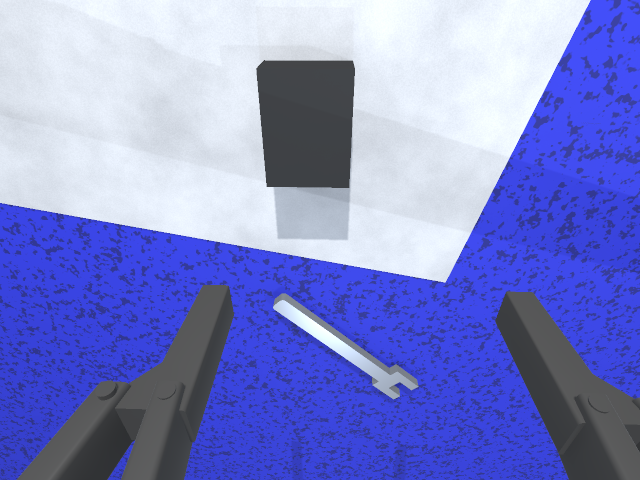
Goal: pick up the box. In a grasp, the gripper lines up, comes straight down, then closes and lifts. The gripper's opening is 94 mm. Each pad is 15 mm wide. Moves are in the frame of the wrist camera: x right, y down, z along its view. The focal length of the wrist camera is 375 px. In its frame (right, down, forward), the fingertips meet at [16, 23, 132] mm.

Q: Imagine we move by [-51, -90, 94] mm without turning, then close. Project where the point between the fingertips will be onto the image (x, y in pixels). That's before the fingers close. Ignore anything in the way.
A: [260, 127]

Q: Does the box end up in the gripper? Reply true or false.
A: false
